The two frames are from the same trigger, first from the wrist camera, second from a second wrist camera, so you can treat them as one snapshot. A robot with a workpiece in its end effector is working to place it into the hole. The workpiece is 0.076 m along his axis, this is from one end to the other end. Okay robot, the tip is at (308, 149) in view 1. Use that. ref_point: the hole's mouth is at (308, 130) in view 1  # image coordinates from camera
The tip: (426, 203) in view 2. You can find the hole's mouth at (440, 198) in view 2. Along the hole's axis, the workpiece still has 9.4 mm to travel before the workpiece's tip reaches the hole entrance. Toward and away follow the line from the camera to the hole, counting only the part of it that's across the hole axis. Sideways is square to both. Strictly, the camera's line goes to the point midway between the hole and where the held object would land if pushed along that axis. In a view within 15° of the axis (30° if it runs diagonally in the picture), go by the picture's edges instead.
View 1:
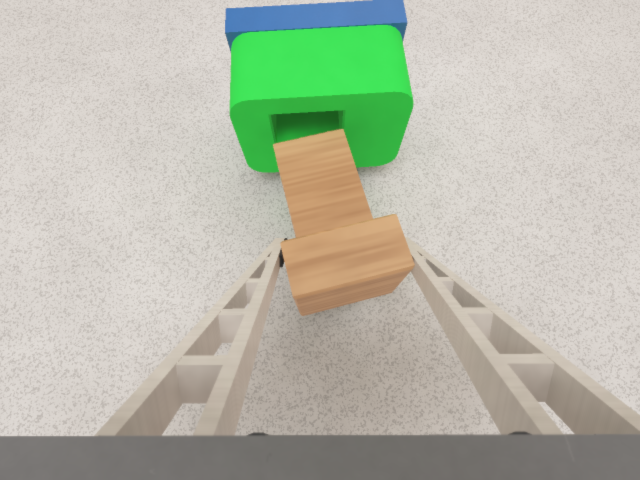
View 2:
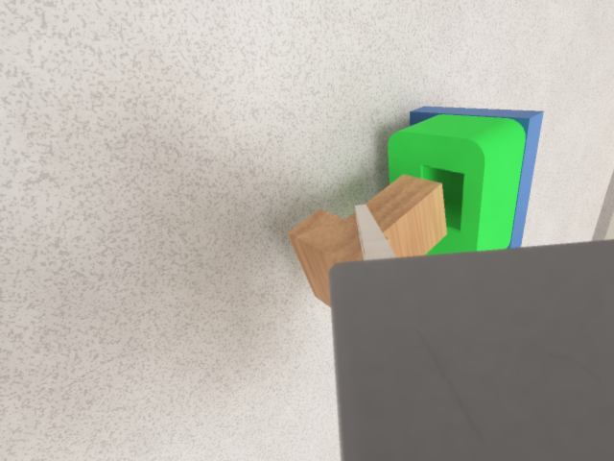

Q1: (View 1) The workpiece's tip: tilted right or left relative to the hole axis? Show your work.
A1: Tip at (308, 149)
50 mm back along its center line: (335, 241)
If it were straight, that would be at (314, 244)
The difference has a component of 21.1 px right
At about 2.21 px/mm, that's 21.1 / 2.21 = 9.5 mm
Its rear end leans asin(9.5 / 50) = 11° that way, so its tip points left
Answer: left
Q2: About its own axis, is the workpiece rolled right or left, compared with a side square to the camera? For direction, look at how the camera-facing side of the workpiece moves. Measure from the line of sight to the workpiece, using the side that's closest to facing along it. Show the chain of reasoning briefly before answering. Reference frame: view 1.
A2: Across its tip, its midline runs from (278, 156) to (338, 142)
Square to the camera, that would run from (278, 158) to (338, 140)
So it's rolled about 7° right
Answer: right
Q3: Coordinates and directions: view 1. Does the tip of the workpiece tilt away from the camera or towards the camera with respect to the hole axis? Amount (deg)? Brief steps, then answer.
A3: If it were straight, the workpiece would be seen about 56° from end-on
It's seen about 57° from end-on
Its rear end leans 57 - 56 = 1° away from the camera, so its tip points towards the camera
Answer: towards, 1 deg
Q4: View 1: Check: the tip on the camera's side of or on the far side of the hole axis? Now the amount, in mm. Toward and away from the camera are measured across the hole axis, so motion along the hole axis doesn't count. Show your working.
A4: View 1: tip at (308, 149), hole at (308, 130)
View 2: tip at (426, 203), hole at (440, 198)
Let g be the gap along the axis, d the offset away from view 1's camera, and s the offset to the right in view 1
s ≈ -0.3 mm
In view 1 it looks 9.1 mm out along the axis: 0.8 g + 0.6 d = 9.1
In view 2 it looks -1.9 mm across the axis (down is positive): -0.65 d + 0.76 s = -1.9
Solving: g = 9.4 mm, d = 2.6 mm
Answer: far side, 2.6 mm
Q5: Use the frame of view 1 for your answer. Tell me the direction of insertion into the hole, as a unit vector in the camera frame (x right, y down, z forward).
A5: [-0.06, -0.94, 0.34]
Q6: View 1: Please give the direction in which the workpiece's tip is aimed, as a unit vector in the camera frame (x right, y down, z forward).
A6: [-0.25, -0.91, 0.32]
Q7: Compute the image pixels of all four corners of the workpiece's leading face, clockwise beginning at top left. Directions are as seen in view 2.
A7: (406, 175), (441, 183), (446, 230), (413, 219)
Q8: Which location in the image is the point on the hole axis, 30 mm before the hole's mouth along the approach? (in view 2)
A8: (406, 219)
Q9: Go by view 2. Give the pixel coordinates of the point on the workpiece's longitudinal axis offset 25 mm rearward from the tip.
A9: (397, 227)
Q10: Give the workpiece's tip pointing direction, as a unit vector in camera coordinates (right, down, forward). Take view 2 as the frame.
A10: [0.74, -0.56, 0.36]
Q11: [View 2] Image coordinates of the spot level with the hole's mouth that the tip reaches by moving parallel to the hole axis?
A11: (436, 197)
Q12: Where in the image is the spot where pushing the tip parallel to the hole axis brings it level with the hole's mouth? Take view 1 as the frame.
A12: (307, 133)
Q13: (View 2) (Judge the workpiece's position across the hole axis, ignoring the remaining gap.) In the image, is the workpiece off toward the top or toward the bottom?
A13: Top
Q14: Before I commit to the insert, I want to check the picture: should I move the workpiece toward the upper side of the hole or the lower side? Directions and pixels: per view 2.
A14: Move it toward the lower side in the picture.
